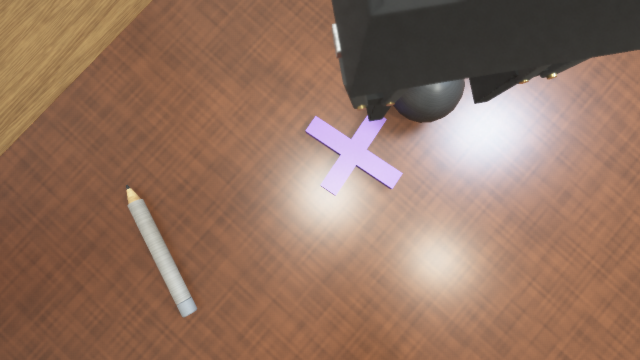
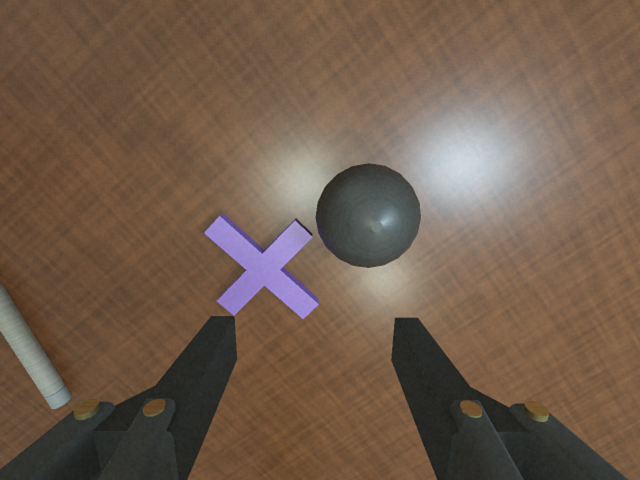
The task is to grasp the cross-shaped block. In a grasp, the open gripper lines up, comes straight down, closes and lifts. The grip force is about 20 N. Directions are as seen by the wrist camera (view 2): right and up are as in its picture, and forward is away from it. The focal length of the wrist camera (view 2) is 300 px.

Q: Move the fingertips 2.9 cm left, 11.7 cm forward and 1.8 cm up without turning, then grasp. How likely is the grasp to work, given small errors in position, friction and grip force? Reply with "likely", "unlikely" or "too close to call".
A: unlikely

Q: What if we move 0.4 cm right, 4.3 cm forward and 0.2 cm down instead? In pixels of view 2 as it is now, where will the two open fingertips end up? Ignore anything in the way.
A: [265, 316] and [380, 317]

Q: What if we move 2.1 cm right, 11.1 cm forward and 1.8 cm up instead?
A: [304, 266] and [384, 267]

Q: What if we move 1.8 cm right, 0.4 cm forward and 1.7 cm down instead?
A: [283, 376] and [433, 377]

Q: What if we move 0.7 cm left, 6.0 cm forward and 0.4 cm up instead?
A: [253, 298] and [356, 299]
